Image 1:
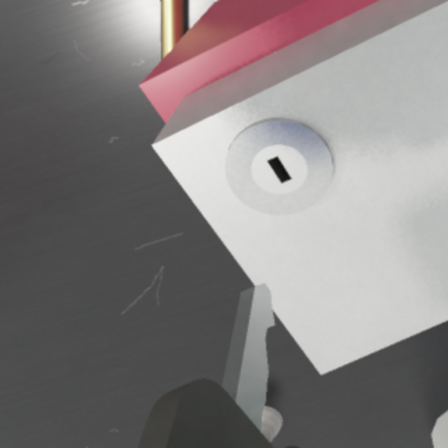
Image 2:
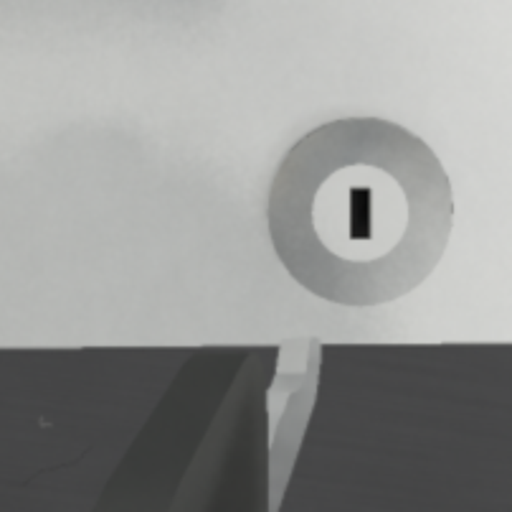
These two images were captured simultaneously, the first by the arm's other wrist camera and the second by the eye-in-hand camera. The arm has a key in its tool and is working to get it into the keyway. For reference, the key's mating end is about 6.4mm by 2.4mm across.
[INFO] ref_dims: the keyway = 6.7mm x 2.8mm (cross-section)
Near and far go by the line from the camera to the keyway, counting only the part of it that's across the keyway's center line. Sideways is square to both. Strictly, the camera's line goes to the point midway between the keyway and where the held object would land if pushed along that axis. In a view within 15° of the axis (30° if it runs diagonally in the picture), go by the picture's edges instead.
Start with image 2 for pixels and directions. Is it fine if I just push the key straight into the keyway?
Yes. It's lined up and straight, so push it straight in.
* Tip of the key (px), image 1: [261, 290]
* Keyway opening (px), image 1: [279, 169]
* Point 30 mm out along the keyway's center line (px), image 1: [267, 253]
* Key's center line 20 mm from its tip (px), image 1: [243, 400]
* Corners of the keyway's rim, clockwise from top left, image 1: [266, 160], [277, 155], [292, 178], [281, 183]
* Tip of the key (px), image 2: [306, 347]
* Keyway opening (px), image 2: [360, 212]
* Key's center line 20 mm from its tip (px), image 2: [255, 477]
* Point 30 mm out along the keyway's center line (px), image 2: [322, 305]
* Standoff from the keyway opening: 39 mm
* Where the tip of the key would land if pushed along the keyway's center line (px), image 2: [360, 213]
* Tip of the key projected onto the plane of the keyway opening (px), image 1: [278, 169]
